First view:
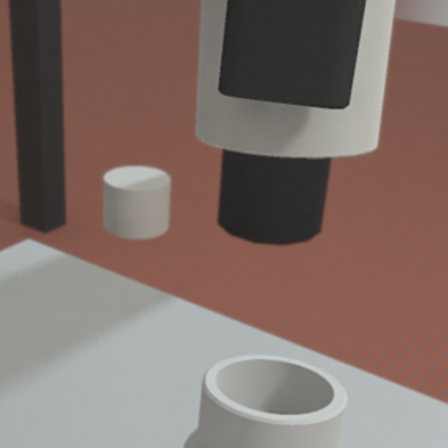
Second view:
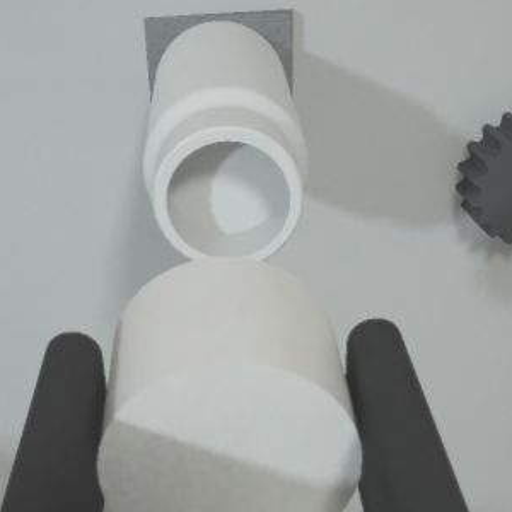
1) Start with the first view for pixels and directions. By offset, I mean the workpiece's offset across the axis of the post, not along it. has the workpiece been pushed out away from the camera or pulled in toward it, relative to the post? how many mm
pushed out away from the camera, 2.6 mm
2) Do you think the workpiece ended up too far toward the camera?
No
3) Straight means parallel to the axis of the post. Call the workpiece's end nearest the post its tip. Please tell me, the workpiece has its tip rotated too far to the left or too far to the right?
Too far to the right.
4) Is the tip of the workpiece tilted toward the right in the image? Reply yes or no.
yes
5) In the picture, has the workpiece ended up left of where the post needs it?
Yes
